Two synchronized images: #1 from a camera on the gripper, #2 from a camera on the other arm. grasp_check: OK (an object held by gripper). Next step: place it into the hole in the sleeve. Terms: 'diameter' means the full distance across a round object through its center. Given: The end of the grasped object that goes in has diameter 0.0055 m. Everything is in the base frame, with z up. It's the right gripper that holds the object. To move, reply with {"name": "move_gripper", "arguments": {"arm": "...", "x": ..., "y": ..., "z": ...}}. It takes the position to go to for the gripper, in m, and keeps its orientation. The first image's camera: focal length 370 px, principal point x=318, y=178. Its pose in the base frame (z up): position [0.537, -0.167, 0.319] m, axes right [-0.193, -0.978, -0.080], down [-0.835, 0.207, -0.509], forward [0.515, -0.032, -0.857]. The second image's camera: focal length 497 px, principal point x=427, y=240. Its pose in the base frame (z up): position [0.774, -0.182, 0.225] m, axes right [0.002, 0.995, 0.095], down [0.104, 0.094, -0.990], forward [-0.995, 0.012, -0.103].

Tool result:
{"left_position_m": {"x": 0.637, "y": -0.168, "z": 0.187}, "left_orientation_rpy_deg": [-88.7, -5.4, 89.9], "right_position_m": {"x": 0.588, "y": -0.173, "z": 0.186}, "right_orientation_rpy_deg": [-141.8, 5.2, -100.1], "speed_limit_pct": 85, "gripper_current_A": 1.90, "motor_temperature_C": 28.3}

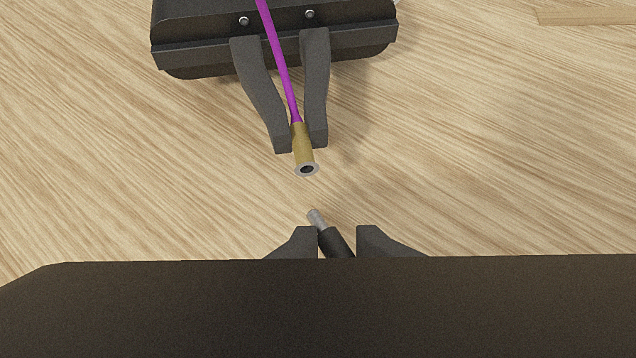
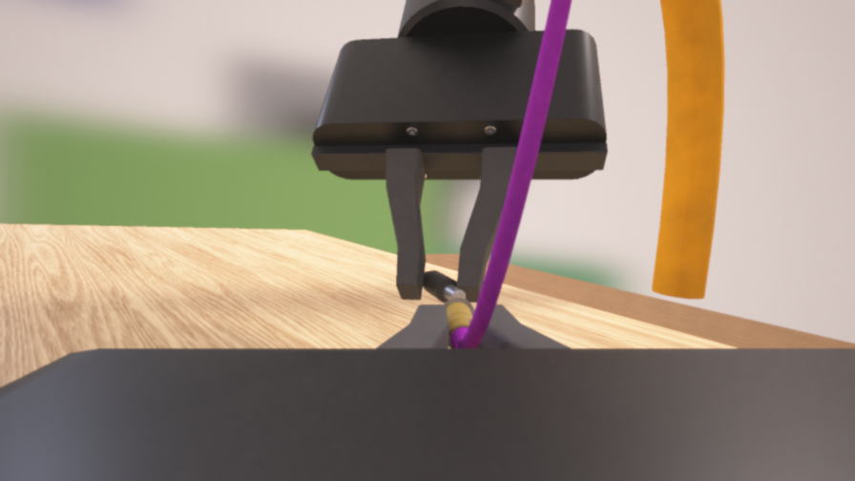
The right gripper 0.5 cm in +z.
{"name": "move_gripper", "arguments": {"arm": "right", "x": 0.588, "y": -0.173, "z": 0.191}}
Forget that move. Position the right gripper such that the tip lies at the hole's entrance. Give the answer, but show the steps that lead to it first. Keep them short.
Now at {"x": 0.588, "y": -0.173, "z": 0.186}
Move by {"x": 0.021, "y": -0.002, "z": -0.001}
x: 0.588 + 0.021 = 0.609
y: -0.173 - 0.002 = -0.175
z: 0.186 - 0.001 = 0.185
Answer: {"name": "move_gripper", "arguments": {"arm": "right", "x": 0.609, "y": -0.175, "z": 0.185}}
